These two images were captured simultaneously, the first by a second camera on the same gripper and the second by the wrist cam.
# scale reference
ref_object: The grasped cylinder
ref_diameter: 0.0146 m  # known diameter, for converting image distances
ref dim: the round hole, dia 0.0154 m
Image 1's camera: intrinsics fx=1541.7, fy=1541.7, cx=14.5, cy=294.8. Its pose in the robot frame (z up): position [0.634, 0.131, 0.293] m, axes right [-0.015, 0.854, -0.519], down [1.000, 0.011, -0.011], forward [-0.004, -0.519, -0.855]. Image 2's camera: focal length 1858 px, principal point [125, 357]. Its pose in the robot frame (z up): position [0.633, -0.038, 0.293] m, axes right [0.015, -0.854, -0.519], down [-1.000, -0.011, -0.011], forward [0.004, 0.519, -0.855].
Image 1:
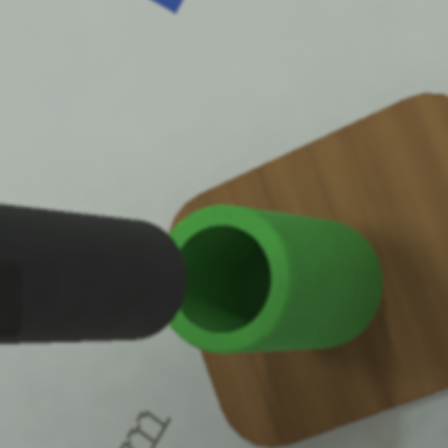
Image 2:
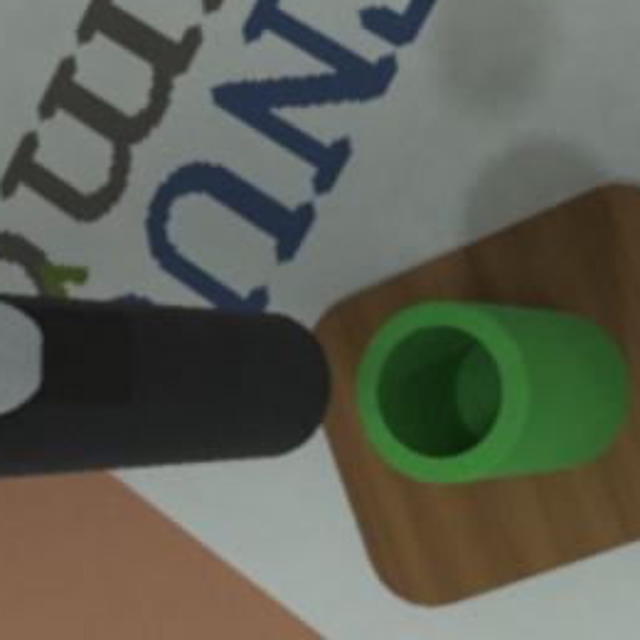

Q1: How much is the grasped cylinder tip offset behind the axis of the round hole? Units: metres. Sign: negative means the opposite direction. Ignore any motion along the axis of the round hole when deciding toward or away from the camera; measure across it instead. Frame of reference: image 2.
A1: 0.004

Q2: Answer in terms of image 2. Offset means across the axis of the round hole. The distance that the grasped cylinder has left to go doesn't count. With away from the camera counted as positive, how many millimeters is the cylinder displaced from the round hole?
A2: 4 mm

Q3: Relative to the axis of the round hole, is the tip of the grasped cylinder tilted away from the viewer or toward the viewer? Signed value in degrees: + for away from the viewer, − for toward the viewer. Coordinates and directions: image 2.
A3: 0
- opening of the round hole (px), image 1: [220, 279]
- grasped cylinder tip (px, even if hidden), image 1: [135, 280]
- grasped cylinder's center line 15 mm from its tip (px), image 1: [75, 277]
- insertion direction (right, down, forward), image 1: [0.52, 0.01, 0.85]
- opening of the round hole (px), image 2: [438, 391]
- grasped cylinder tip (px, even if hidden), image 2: [269, 384]
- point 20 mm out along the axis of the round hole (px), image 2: [367, 392]
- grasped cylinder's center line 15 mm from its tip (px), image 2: [196, 385]
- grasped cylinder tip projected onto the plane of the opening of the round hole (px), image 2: [404, 384]
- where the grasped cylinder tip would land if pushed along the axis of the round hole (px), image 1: [247, 284]

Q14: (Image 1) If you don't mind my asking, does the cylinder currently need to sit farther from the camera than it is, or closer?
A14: farther

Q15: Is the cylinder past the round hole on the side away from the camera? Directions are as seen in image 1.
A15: No

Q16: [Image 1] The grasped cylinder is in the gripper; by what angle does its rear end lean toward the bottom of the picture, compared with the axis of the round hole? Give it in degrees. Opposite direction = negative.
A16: 0

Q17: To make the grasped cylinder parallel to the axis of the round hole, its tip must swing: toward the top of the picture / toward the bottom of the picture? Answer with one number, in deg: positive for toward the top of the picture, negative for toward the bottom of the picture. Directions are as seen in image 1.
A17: 0
